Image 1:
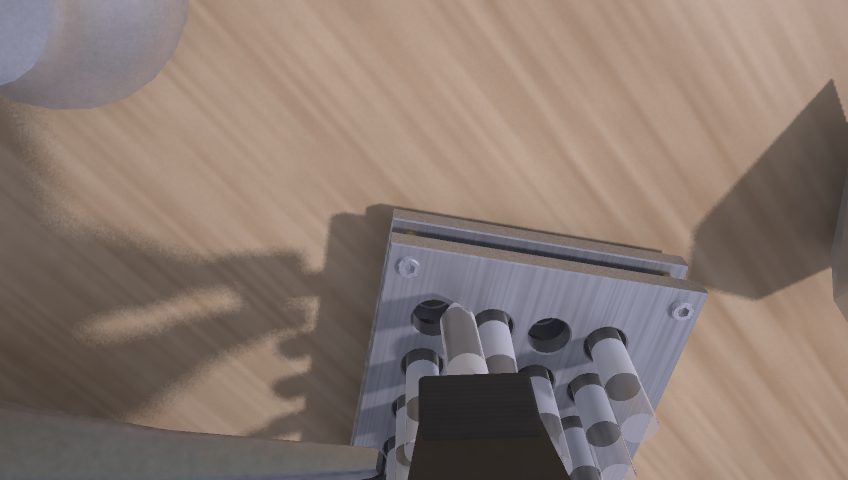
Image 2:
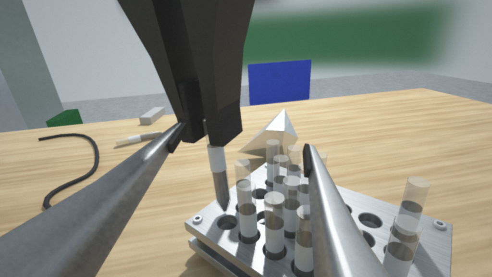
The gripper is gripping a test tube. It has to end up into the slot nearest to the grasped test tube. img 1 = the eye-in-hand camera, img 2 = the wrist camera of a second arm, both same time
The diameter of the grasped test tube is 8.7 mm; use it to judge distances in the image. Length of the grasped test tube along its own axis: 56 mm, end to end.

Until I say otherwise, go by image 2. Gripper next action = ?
Swing the test tube's back end 5° toward the viewer, pivoting on its tip. Shift the test tube 0.0071 m toward the viewer. Then push it straight in.
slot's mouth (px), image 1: (433, 319)
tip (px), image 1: (454, 306)
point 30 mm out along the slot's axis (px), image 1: (436, 396)
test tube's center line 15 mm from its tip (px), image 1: (460, 337)
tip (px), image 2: (225, 211)
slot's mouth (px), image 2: (227, 222)
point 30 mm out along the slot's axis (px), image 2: (222, 176)
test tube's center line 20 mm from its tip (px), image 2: (220, 181)
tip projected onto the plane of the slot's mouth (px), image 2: (225, 213)
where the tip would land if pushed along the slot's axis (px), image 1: (454, 303)
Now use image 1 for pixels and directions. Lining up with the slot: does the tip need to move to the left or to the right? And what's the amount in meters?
0.0056 m left
